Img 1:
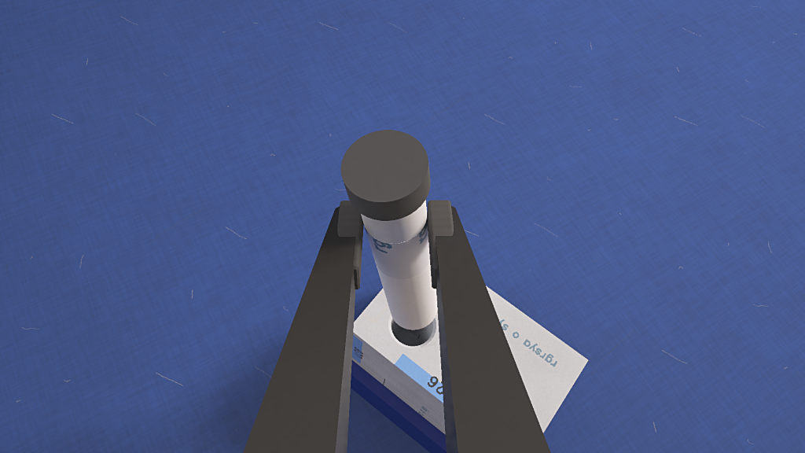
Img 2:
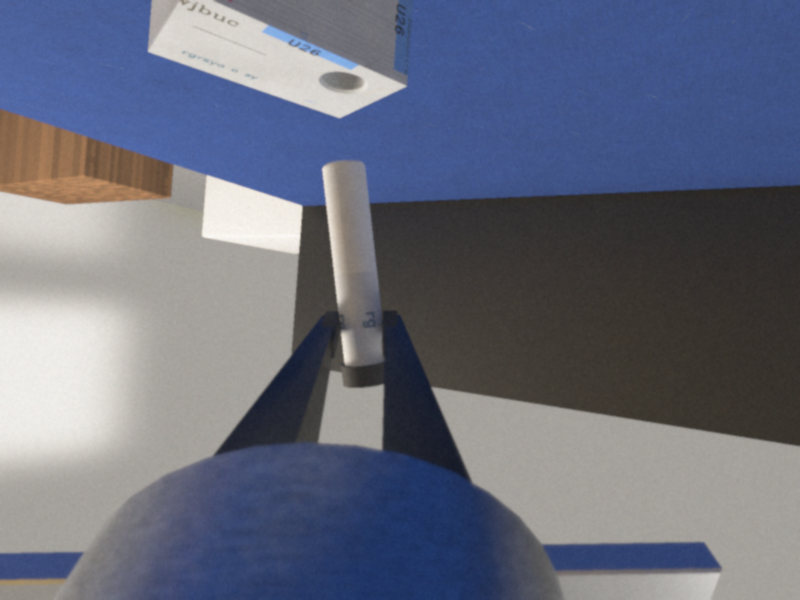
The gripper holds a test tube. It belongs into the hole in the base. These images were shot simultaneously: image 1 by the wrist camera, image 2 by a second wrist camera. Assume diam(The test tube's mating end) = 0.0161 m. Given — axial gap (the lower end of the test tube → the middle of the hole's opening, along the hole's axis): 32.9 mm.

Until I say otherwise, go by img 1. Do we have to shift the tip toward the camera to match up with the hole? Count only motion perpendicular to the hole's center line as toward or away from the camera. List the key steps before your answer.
Img 1: tip at [414, 308], hole at [412, 324]
Img 2: tip at [343, 164], hole at [343, 83]
Let g be the gap along the axis, d the offset away from img 1's camera, and s the offset to the right in img 1
s ≈ -1.4 mm
In img 1 it looks 5.4 mm out along the axis: 0.32 g + 0.95 d + 0.01 s = 5.4
In img 2 it looks 28.2 mm out along the axis: 0.92 g + 0.4 d - 0.08 s = 28.2
Solving: g = 32.9 mm, d = -5.4 mm
Answer: No
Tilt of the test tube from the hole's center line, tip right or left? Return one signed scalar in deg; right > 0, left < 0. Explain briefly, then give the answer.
Tip at [414, 308]
50 mm back along its center line: [399, 238]
If it were straight, that would be at [433, 246]
The difference has a component of 35.1 px left
At about 3.75 px/mm, that's 35.1 / 3.75 = 9.4 mm
Its rear end leans asin(9.4 / 50) = 11° that way, so its tip points right
Answer: 11
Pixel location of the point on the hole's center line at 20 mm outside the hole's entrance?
[418, 307]
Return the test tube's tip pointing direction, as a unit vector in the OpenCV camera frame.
[0.09, 0.49, 0.86]
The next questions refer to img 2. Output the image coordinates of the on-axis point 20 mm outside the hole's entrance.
[339, 134]
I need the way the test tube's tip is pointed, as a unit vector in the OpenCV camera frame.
[-0.11, -0.99, -0.05]
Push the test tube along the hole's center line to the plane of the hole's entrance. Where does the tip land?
[349, 78]
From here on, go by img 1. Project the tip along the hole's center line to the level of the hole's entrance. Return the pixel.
[405, 335]
